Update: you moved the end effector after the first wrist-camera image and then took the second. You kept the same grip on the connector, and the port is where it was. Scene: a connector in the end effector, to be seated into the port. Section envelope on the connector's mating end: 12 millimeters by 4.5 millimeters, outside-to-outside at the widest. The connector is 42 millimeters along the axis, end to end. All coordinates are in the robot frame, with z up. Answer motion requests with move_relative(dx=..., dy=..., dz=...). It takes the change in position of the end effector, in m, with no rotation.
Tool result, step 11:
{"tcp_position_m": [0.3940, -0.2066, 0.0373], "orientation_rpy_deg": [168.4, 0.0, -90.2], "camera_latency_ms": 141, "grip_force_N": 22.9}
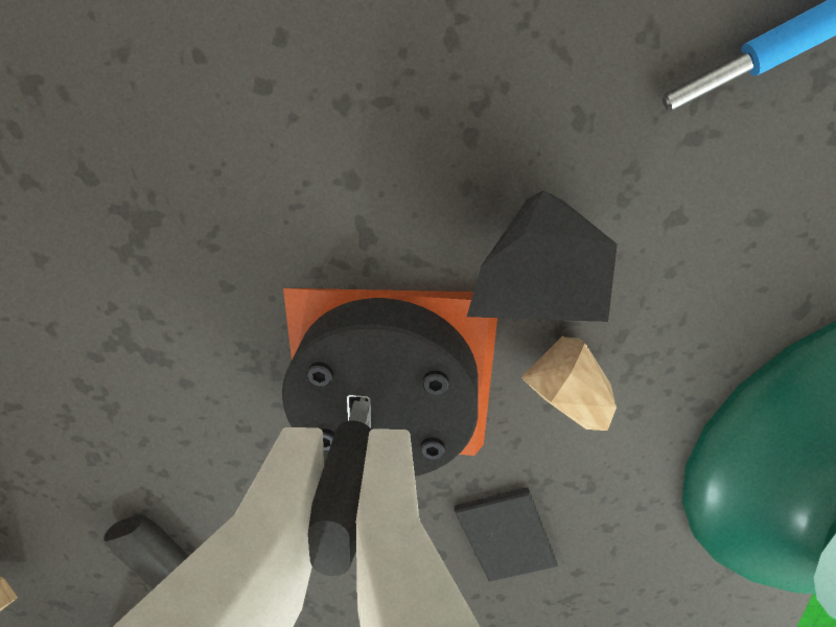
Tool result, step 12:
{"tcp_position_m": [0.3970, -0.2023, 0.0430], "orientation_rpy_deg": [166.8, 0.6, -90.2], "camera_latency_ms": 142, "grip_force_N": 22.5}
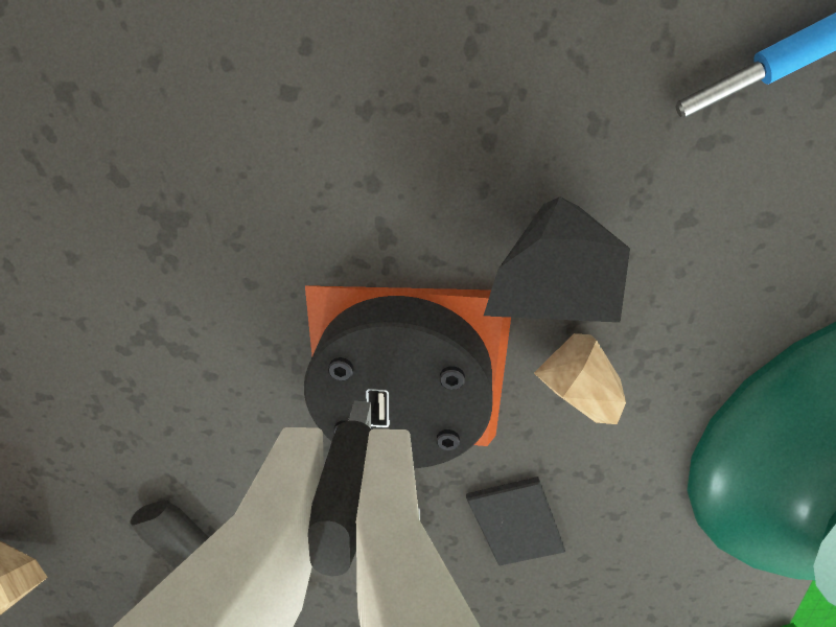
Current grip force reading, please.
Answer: 22.5 N
